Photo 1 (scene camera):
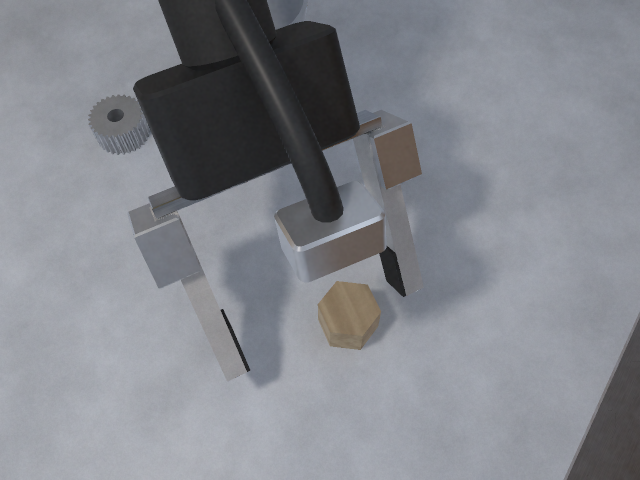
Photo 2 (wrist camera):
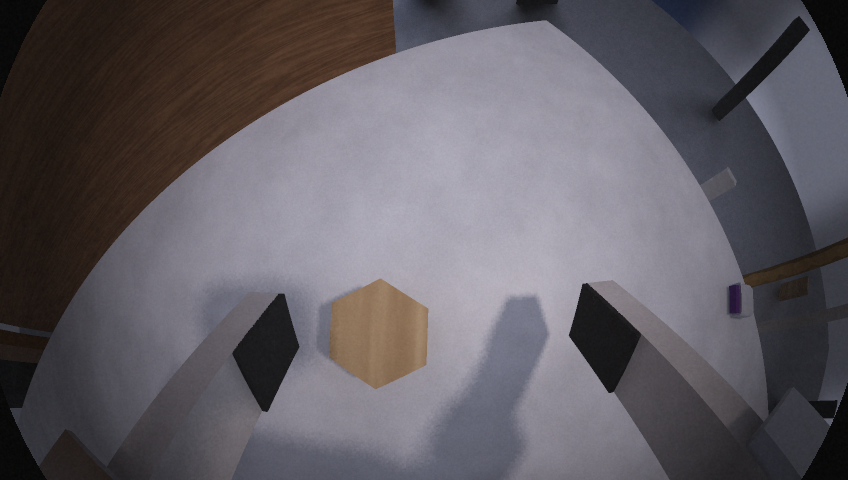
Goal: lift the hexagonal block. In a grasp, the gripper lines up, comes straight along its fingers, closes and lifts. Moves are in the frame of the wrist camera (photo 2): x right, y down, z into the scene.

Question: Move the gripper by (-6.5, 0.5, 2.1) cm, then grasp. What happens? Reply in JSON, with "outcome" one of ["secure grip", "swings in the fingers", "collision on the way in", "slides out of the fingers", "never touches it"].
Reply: {"outcome": "collision on the way in"}

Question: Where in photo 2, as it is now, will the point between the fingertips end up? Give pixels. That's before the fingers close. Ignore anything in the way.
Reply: (283, 312)
